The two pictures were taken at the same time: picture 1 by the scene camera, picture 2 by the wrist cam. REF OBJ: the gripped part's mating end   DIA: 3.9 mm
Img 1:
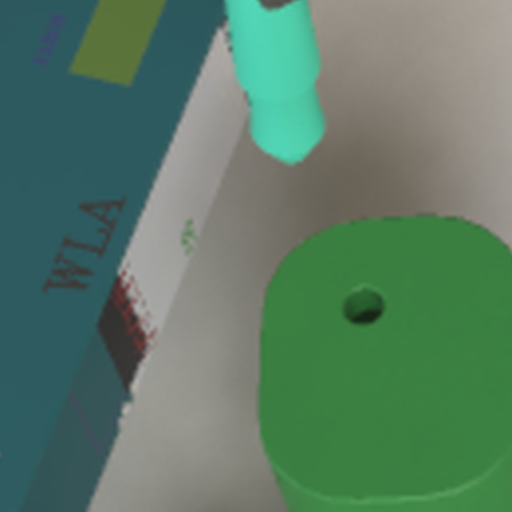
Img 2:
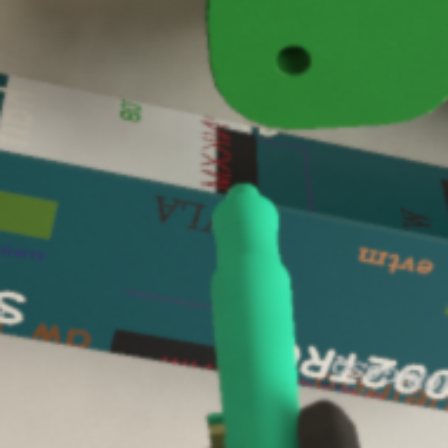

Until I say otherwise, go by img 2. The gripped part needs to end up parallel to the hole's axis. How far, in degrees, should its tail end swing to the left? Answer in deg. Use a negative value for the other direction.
2
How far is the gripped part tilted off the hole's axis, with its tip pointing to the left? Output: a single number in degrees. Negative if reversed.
2
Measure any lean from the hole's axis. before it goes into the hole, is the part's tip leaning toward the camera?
no
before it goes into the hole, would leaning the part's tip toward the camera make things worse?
no
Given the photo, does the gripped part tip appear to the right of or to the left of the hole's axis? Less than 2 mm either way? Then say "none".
left
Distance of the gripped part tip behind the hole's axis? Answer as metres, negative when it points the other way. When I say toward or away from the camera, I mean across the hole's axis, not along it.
0.004
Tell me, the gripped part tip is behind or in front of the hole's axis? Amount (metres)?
0.004 m behind
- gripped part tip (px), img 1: x=291, y=147
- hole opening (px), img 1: x=363, y=305
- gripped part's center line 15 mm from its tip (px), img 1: x=279, y=77
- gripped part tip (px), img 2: x=243, y=196
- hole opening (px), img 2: x=292, y=61
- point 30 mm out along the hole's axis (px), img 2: x=305, y=203
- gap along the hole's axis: 0.023 m
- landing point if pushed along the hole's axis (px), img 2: x=239, y=92
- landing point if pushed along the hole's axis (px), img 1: x=325, y=249
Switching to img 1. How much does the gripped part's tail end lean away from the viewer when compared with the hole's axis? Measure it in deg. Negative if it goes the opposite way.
-3
